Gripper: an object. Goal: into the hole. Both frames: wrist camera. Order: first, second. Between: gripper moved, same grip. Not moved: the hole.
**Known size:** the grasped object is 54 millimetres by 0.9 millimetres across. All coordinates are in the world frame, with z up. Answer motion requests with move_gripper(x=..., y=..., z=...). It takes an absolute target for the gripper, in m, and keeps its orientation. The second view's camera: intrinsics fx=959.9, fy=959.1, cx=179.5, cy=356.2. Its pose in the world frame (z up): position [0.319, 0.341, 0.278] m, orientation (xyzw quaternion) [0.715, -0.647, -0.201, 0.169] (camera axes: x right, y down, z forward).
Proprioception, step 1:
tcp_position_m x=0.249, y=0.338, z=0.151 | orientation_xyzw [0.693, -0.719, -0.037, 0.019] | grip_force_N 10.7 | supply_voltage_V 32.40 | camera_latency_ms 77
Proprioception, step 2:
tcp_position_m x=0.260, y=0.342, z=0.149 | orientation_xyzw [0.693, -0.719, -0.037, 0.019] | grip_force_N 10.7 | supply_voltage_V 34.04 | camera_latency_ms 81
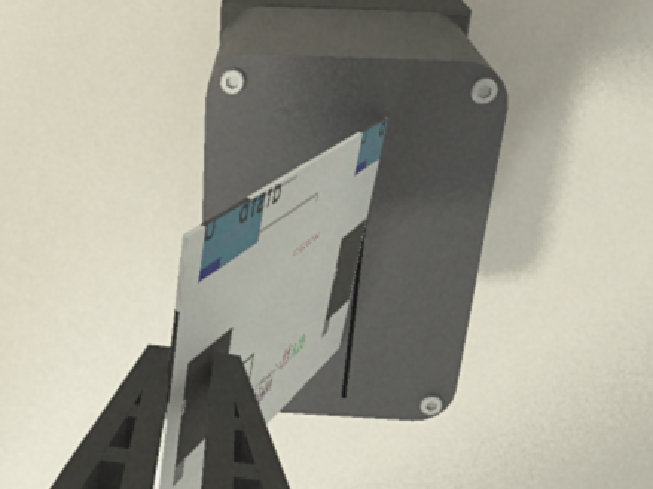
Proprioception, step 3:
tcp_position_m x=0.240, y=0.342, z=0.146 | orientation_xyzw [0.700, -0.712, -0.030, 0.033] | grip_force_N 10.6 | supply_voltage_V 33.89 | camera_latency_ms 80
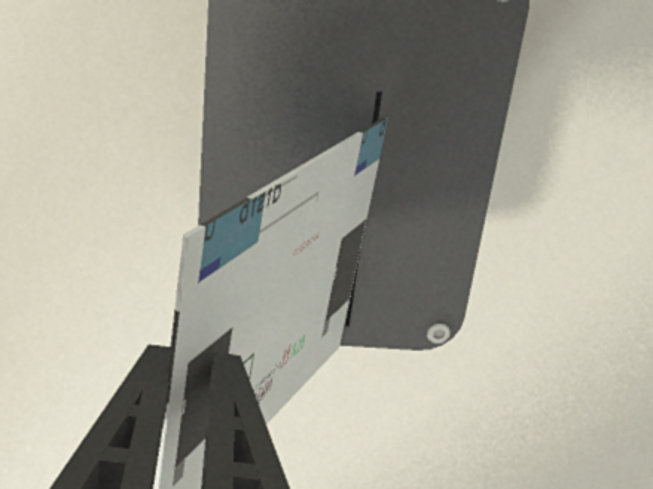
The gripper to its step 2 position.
move_gripper(x=0.260, y=0.342, z=0.149)
